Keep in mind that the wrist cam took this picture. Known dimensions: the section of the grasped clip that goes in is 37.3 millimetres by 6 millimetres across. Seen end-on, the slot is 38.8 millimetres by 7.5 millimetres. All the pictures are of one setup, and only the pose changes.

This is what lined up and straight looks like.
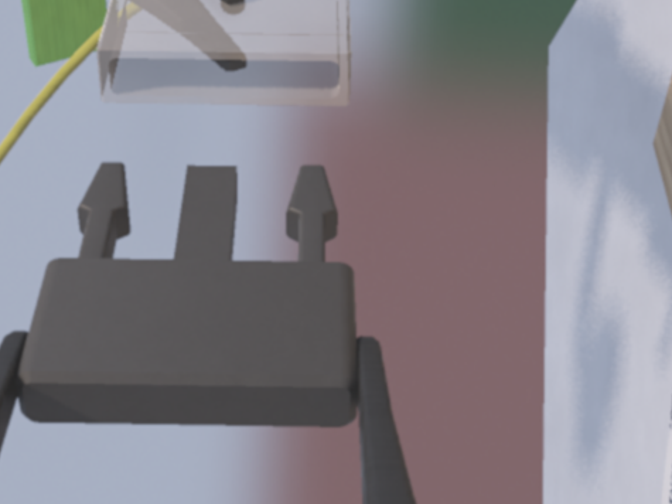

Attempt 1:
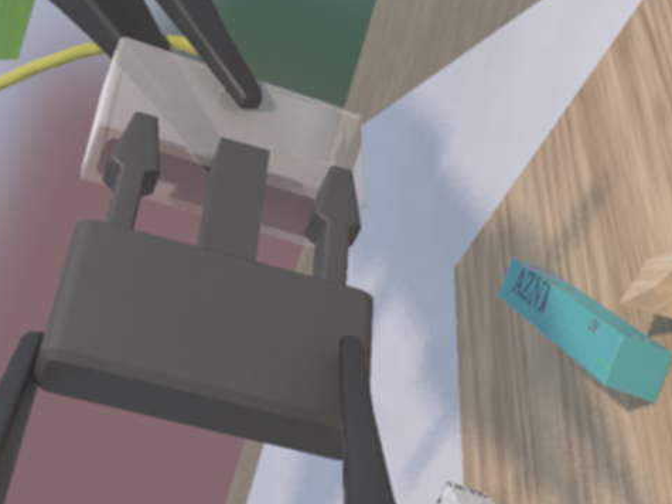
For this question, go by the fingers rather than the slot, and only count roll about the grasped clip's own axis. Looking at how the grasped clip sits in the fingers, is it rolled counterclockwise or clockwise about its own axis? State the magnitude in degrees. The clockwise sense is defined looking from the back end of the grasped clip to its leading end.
Clockwise, 17.1°
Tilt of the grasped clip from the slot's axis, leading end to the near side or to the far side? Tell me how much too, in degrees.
Near side, 9.2°
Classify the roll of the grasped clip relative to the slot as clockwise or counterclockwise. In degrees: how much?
Counterclockwise, 3.1°
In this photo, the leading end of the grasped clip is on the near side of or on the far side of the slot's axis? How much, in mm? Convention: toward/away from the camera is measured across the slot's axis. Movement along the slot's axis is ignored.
Near side, 8.0 mm

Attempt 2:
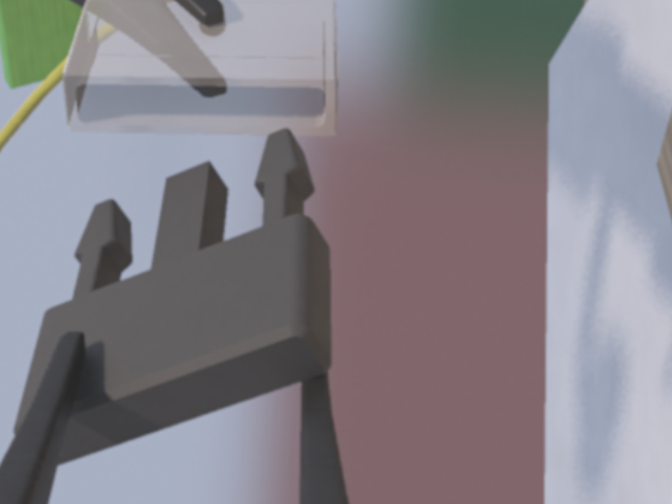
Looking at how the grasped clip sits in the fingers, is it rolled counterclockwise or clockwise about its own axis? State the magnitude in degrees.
Counterclockwise, 27.2°
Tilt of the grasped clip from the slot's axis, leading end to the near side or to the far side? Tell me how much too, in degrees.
0.0°
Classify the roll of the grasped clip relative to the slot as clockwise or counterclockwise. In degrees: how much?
Counterclockwise, 27.2°
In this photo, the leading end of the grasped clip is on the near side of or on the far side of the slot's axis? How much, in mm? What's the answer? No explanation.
Far side, 5.5 mm

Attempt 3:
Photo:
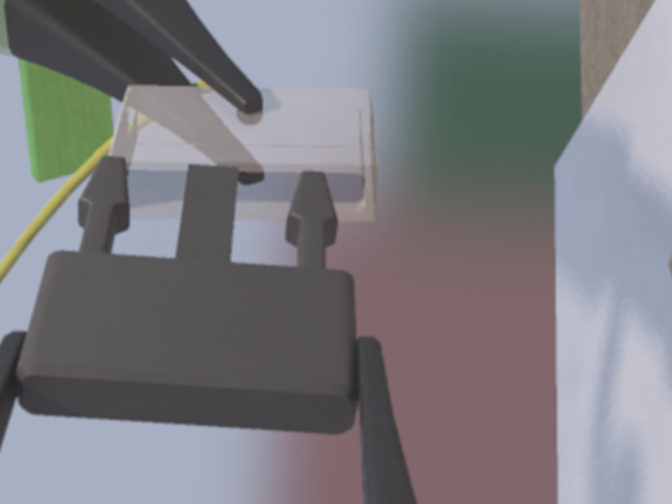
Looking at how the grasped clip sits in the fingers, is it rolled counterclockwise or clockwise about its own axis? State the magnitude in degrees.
Clockwise, 4.2°
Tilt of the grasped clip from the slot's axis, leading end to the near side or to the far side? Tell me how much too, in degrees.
Near side, 5.6°
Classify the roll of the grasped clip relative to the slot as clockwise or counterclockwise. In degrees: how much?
Clockwise, 4.2°
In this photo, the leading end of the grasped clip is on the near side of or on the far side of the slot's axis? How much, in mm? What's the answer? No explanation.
Near side, 6.5 mm

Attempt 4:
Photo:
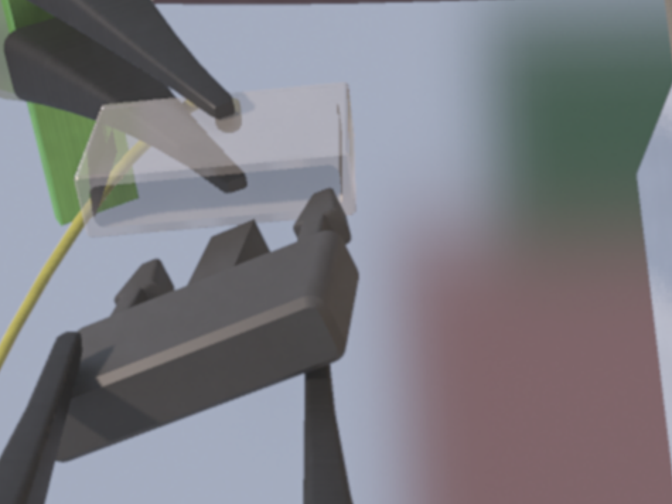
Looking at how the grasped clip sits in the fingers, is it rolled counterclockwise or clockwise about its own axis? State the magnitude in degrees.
Counterclockwise, 26.3°
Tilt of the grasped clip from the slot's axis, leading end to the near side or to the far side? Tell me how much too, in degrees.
Far side, 9.4°
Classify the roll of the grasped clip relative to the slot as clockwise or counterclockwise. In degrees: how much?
Counterclockwise, 19.5°
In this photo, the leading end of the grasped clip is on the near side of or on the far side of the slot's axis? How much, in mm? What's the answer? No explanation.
Far side, 5.6 mm

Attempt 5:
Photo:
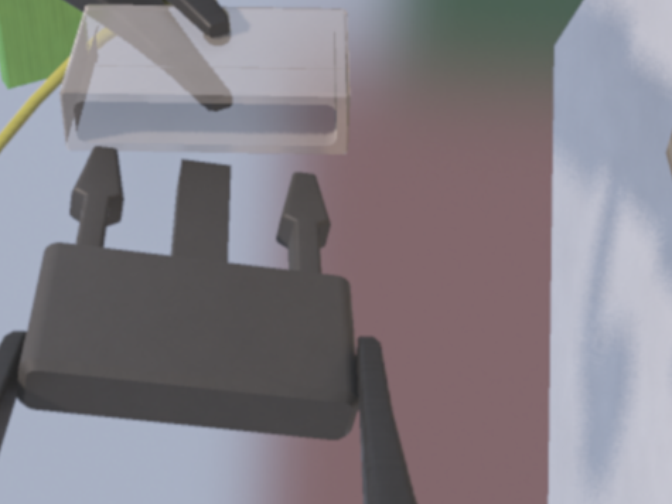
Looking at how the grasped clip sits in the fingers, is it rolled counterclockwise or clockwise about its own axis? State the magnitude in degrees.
Clockwise, 10.1°
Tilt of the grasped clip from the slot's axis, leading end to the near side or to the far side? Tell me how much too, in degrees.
Near side, 0.4°
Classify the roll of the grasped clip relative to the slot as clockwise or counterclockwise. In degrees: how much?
Clockwise, 10.0°
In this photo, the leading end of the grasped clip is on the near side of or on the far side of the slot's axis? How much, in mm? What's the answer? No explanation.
Far side, 7.5 mm
